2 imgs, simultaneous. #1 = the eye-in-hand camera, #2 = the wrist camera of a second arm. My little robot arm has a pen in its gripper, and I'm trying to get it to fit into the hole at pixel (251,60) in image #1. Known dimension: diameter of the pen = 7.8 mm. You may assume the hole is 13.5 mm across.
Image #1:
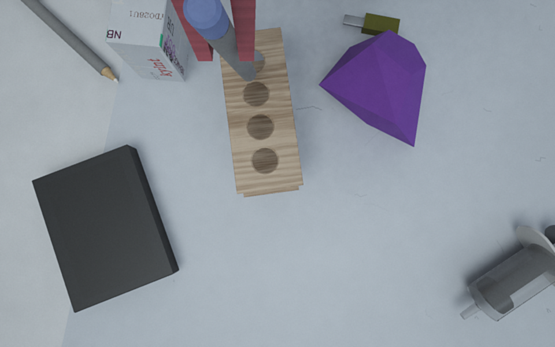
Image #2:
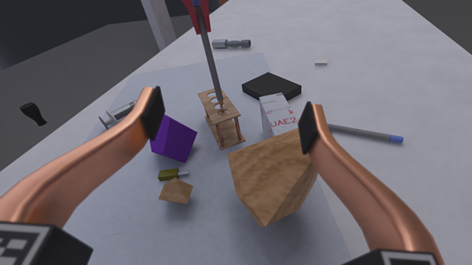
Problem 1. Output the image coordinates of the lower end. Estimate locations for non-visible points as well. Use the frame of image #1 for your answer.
(250, 76)
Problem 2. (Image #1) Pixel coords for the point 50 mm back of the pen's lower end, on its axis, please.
(240, 62)
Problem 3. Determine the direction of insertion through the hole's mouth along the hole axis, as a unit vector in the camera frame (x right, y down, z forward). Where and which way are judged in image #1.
[0.00, 0.11, 0.99]
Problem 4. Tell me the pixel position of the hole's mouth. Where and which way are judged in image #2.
(223, 112)
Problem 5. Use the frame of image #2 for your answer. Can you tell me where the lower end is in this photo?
(222, 108)
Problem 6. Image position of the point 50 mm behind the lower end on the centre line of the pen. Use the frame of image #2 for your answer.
(212, 68)
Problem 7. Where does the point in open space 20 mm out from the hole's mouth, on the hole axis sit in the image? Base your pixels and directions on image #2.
(220, 98)
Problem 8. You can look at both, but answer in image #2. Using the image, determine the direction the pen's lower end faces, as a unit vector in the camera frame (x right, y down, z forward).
[0.20, 0.89, 0.41]
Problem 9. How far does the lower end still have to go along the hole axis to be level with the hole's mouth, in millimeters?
0 mm
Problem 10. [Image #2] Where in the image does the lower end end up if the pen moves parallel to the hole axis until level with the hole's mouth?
(222, 108)
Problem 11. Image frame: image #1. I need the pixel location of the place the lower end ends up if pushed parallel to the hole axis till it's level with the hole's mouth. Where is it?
(250, 76)
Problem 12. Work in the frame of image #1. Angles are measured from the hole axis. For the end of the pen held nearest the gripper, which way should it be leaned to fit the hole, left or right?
right
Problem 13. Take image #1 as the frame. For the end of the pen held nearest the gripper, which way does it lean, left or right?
left
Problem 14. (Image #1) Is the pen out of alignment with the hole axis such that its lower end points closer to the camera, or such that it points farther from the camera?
Farther
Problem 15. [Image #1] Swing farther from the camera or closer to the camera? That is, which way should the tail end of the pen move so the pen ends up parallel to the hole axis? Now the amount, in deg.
Farther, 14.4°
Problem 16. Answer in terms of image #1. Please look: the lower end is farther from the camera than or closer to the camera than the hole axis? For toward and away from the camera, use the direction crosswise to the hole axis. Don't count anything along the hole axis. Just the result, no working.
Closer
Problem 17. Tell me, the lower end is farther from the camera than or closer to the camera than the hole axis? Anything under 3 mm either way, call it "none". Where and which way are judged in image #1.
Closer
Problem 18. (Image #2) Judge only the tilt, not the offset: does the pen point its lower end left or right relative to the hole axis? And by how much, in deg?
Right, 0.4°
